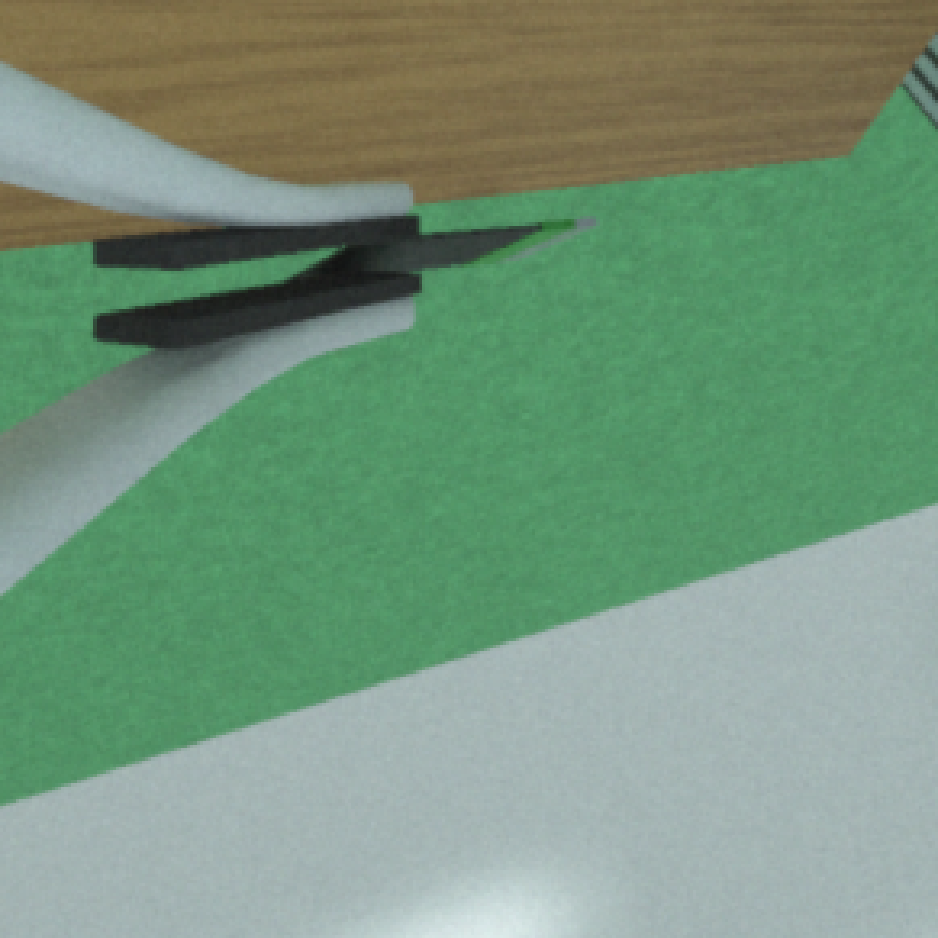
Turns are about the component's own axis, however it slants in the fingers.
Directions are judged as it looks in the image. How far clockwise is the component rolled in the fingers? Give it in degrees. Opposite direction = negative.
-19
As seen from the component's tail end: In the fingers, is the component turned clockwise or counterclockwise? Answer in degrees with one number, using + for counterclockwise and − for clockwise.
19
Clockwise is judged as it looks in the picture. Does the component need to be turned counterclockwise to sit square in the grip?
no
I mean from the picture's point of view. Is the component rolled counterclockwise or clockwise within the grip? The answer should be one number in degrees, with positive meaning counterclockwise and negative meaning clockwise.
19
